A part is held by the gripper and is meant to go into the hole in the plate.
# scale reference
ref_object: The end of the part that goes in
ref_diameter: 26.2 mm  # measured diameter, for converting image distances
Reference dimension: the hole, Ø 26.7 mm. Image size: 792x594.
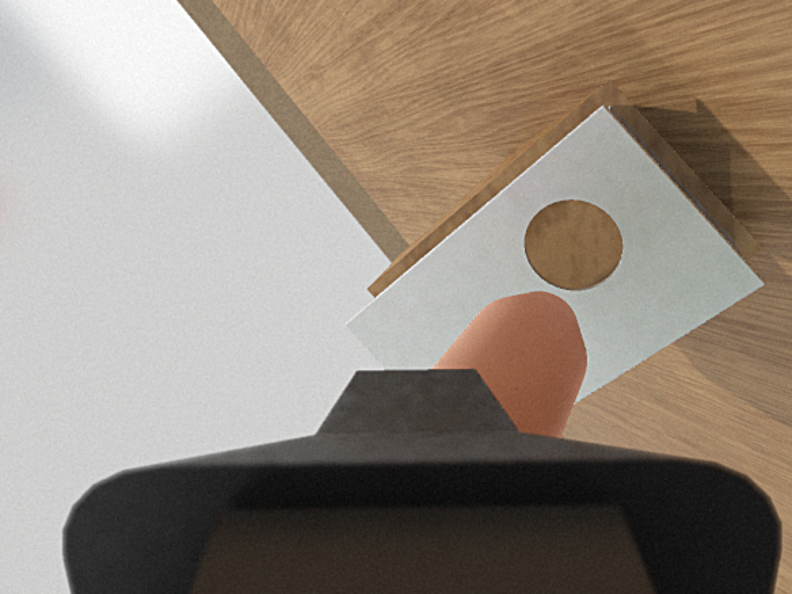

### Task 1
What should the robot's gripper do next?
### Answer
Tilt the part's back end 6° right, pivoting on its tip. Move the part 1.5 mm right and 9.2 mm to the near side. Then slide it straight in.
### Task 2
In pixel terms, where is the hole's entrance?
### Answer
(572, 246)
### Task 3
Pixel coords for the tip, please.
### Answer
(542, 324)
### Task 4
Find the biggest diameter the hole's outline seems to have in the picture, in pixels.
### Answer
99 px
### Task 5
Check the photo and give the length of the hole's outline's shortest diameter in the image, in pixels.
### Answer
90 px
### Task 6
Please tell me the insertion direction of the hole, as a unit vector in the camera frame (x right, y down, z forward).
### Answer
[0.32, -0.27, 0.91]
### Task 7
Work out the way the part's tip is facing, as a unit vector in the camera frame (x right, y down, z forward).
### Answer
[0.41, -0.23, 0.88]
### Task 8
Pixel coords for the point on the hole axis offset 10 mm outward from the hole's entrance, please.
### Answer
(568, 258)
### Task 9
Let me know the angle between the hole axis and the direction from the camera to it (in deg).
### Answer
20°
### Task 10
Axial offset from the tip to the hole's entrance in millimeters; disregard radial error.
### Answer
33.3 mm
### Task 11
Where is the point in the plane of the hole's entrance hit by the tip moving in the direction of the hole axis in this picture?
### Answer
(558, 273)
